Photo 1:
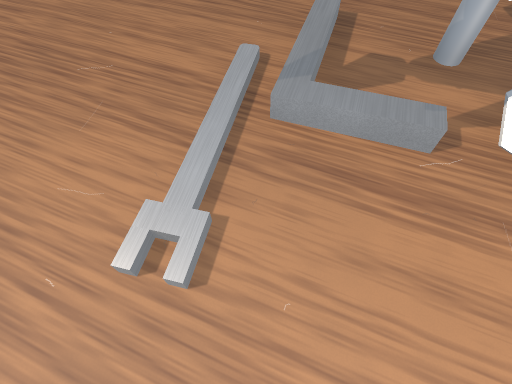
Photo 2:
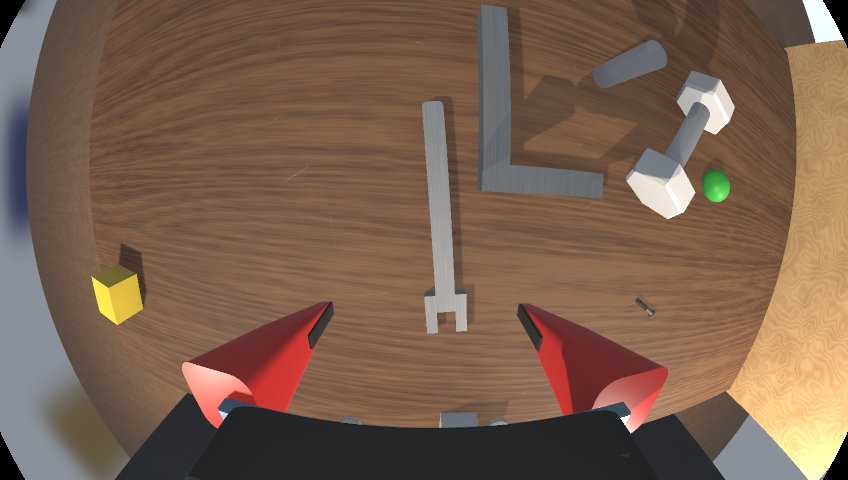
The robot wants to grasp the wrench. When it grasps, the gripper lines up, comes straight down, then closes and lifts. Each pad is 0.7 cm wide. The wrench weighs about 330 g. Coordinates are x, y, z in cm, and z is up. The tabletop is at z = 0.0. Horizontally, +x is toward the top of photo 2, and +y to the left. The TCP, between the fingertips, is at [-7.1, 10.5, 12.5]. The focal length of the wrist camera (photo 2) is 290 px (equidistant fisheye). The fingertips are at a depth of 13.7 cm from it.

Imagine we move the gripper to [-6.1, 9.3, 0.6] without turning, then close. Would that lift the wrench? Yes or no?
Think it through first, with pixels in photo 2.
Open fingertips: [386, 234] and [492, 235]
Their height above the table: 0.6 cm
Way in: clear.
The fingers overlap it by 0.4 cm from their tips.
Width at the pads: 1.7 cm
Once gripped, the pads press on it about 5° from head-on.
Weight: about 330 g
Center of mass: [441, 235], 0.1 cm horizontally from the middle of where it's gripped
The pads can hold that.
Answer: Yes
